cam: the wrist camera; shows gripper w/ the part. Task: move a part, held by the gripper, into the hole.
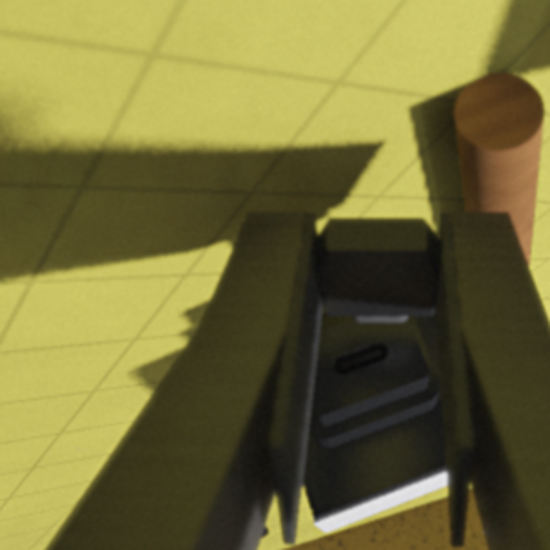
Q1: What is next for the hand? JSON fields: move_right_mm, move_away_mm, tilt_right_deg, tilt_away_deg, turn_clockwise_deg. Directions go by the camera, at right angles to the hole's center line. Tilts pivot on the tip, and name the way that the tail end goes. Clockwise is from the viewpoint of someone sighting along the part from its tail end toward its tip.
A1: {"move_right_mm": -3.8, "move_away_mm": -4.0, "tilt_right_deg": 0, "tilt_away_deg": 0, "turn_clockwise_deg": -21}
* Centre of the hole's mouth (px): (360, 358)
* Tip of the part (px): (380, 315)
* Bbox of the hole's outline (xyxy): [332, 342, 388, 374]
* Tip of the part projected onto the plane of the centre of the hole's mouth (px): (381, 330)
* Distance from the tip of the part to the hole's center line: 5 mm
